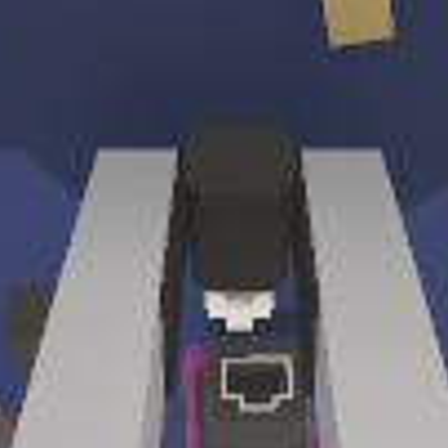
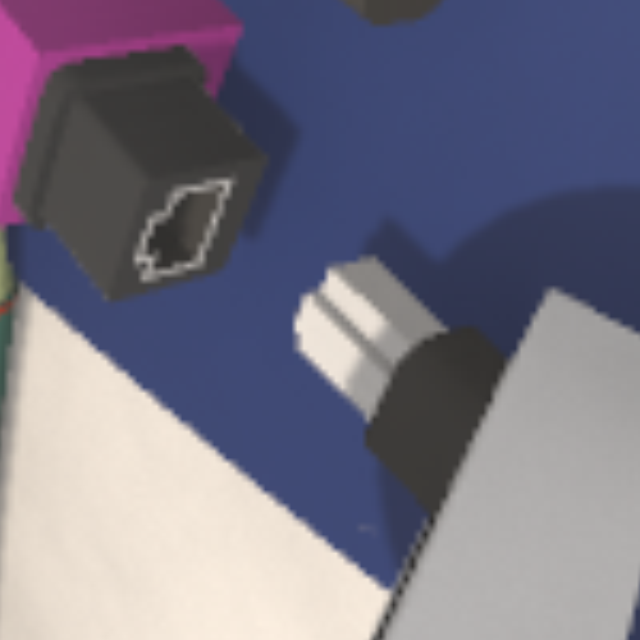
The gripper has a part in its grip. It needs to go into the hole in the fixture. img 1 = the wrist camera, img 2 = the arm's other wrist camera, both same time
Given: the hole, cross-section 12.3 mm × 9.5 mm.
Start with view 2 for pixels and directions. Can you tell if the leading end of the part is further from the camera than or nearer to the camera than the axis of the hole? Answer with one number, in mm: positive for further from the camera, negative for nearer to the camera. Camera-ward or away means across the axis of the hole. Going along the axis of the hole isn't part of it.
1.0
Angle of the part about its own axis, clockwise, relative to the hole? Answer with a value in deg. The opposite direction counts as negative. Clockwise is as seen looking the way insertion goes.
3
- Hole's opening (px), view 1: (256, 377)
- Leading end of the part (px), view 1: (239, 303)
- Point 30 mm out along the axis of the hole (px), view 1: (271, 303)
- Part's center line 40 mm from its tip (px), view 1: (239, 175)
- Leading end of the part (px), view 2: (333, 300)
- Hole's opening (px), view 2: (187, 229)
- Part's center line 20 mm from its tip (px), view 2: (448, 415)
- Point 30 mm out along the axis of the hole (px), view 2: (338, 405)
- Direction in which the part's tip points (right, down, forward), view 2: [-0.70, -0.64, 0.32]
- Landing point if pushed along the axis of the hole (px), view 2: (236, 191)
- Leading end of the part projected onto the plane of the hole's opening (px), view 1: (233, 351)
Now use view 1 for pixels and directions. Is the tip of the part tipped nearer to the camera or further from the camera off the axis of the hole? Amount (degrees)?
Further, 1°
